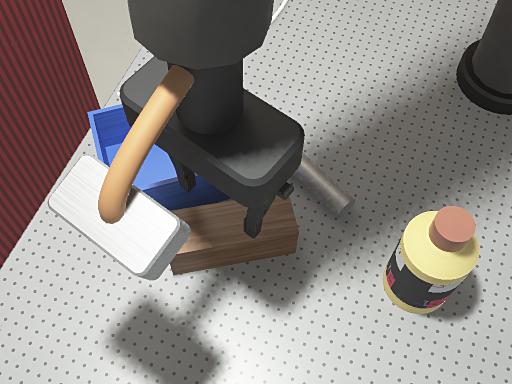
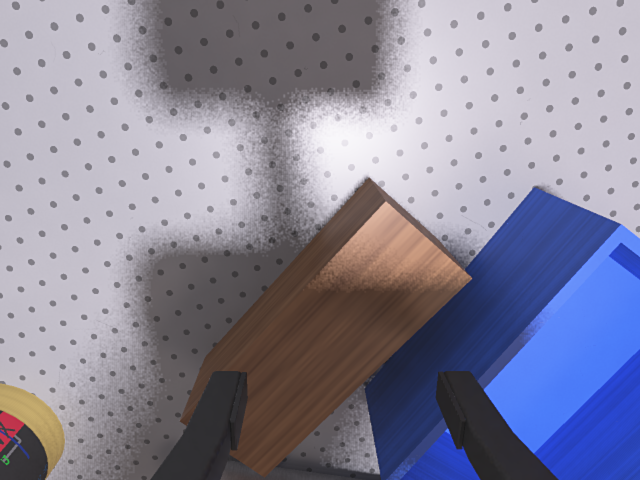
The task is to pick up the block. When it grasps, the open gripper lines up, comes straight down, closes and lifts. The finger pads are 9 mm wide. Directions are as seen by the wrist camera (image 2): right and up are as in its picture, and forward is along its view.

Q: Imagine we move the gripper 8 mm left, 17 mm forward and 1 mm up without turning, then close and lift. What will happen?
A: The fingers miss it, and close on air.

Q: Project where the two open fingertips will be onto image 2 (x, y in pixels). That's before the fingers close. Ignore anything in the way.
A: [229, 365] and [398, 364]

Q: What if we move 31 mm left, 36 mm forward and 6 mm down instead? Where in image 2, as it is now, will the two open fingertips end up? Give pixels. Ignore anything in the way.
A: [181, 371] and [330, 371]

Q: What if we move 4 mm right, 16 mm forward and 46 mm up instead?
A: [266, 228] and [435, 229]

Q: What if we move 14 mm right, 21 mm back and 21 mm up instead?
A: [289, 328] and [512, 328]

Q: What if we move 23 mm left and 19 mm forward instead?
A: [187, 367] and [353, 366]
